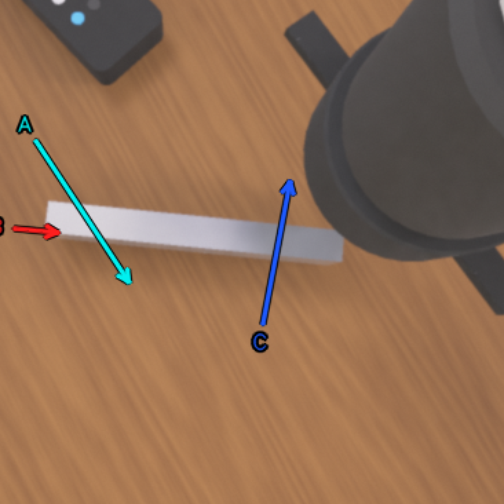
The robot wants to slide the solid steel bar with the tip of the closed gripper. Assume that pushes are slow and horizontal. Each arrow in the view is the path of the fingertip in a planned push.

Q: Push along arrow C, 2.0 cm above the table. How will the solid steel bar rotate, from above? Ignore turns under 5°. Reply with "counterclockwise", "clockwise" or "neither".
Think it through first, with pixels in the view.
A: The push goes from (262, 323) to (290, 182).
In the view, it goes mostly up.
The center of mass is at (194, 234).
The push's line passes right of the center of mass.
Pushing up, right of the center of mass, turns it counterclockwise.
Answer: counterclockwise
